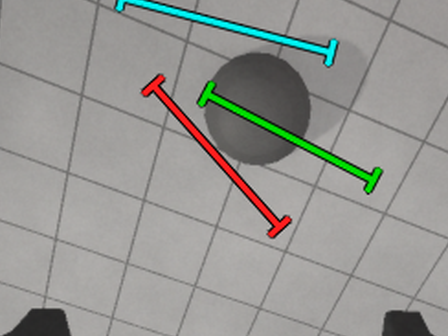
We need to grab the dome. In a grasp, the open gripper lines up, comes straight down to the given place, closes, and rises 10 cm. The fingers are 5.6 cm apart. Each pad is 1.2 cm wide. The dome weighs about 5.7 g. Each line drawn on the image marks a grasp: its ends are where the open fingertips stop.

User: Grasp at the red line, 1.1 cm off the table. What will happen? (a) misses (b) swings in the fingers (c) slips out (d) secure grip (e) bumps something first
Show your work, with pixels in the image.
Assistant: Open fingertips: (153, 85) and (279, 226)
Way in: clear.
The fingers overlap it by 0.2 cm from their tips.
They meet a corner or a slope.
That's too steep for friction to hold.
Answer: c
